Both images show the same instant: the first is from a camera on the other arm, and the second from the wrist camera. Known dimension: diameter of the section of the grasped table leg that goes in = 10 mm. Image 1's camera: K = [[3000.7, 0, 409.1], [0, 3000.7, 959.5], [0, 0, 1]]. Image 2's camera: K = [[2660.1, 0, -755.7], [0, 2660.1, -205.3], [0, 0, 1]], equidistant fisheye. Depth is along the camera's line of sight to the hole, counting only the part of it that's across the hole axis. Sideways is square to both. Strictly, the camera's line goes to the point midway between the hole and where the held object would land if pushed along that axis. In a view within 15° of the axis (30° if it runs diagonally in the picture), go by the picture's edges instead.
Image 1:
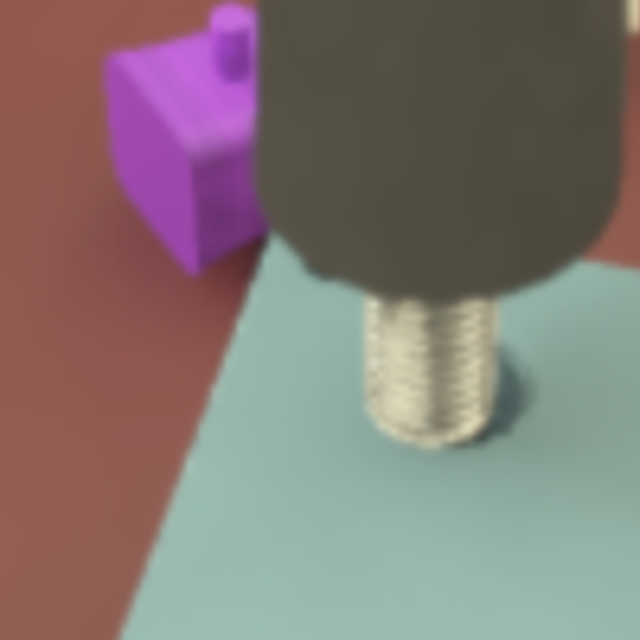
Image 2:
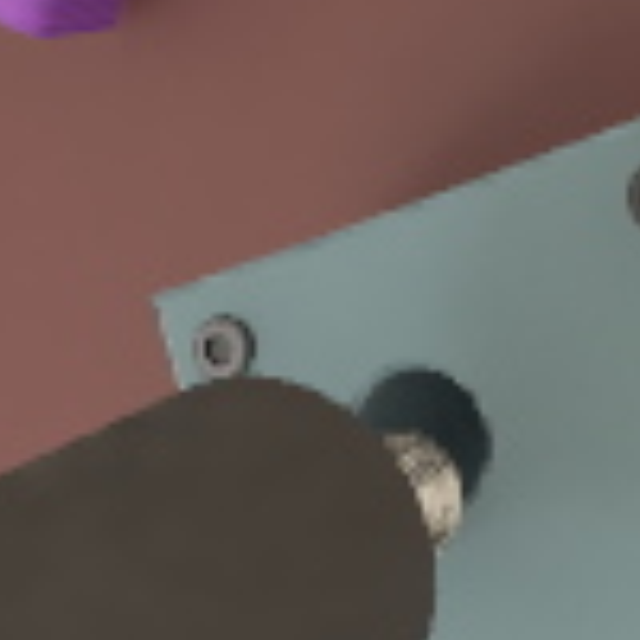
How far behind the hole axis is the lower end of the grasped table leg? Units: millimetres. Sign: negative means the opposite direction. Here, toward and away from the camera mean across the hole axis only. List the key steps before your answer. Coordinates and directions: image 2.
Image 2: tip at (403, 495), hole at (416, 443)
Image 1: tip at (429, 401), hole at (456, 387)
Let g be the gap along the axis, d the offset away from image 2's camera, and s the offset downward in image 2
s ≈ 3.0 mm
In image 2 it looks 2.4 mm out along the axis: 0.45 g + 0.89 d - 0.01 s = 2.4
In image 1 it looks -1.1 mm out along the axis: 0.68 g + 0.03 d - 0.73 s = -1.1
Solving: g = 1.5 mm, d = 2.0 mm
Final answer: +2.0
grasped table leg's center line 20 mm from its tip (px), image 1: (436, 206)
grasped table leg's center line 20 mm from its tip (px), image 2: (279, 559)
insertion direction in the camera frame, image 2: [0.76, 0.00, 0.65]
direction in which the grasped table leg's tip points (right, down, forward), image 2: [0.75, 0.00, 0.66]
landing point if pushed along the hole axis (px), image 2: (411, 490)
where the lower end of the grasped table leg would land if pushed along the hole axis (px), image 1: (429, 415)
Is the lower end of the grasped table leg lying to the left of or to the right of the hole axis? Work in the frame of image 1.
left
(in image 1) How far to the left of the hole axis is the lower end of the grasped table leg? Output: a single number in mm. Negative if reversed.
+2.1
